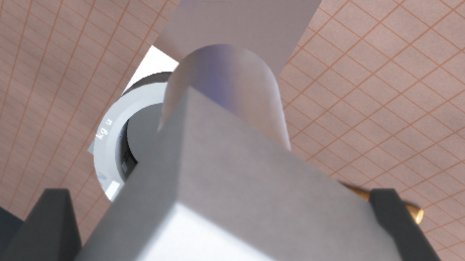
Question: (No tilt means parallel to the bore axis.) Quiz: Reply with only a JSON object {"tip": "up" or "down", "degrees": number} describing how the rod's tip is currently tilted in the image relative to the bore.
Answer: {"tip": "up", "degrees": 12}

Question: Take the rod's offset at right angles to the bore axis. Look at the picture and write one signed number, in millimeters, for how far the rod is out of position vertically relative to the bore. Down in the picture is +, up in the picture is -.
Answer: -15.4 mm

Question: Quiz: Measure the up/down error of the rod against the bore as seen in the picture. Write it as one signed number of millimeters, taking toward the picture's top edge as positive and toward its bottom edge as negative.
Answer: +15.4 mm

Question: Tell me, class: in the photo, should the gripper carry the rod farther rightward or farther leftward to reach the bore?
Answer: It should carry it farther leftward.
